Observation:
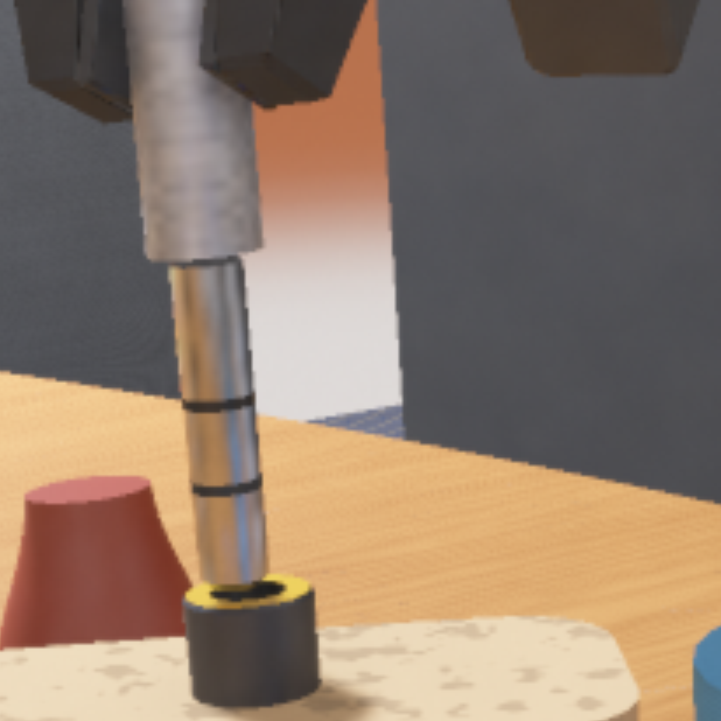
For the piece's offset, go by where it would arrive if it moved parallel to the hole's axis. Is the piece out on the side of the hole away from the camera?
No

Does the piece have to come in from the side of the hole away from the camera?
No

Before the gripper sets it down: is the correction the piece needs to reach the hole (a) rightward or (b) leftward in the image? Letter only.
a

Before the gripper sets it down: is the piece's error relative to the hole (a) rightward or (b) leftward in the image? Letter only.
b

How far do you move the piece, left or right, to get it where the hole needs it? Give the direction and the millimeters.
1.0 mm right

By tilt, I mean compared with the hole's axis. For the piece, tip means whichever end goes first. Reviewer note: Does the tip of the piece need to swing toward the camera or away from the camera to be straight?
The tip needs to swing 3° toward the camera.
